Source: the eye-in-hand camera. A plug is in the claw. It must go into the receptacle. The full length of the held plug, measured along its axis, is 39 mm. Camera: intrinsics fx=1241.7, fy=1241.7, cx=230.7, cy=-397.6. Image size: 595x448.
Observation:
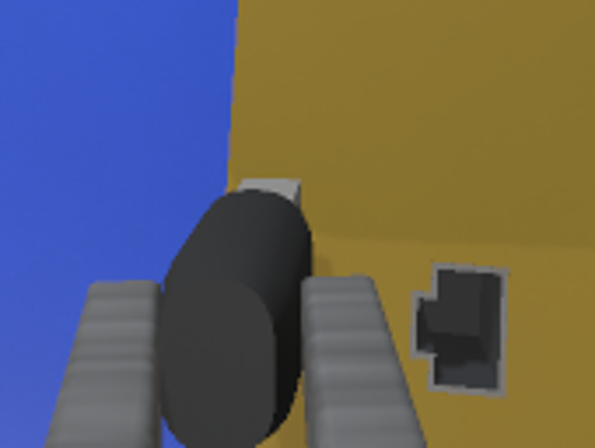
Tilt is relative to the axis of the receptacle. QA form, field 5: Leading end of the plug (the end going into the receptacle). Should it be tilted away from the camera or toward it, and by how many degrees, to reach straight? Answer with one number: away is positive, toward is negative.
-4°
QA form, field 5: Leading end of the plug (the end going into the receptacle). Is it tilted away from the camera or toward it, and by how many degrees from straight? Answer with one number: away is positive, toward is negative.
4°
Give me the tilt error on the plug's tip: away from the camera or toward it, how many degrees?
Away from the camera, 4°
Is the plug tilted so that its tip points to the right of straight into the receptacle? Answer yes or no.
yes
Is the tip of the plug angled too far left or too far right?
Too far right
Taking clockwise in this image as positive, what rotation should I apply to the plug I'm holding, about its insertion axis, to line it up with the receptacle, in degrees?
+5°
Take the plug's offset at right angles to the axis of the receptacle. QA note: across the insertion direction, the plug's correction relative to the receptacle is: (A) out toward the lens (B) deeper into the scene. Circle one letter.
B
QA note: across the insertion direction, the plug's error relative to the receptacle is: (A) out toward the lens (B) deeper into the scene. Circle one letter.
A
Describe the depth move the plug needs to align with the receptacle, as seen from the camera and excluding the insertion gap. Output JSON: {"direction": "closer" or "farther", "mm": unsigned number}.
{"direction": "farther", "mm": 15.1}
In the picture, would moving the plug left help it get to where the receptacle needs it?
No
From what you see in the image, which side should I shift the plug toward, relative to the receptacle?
The right
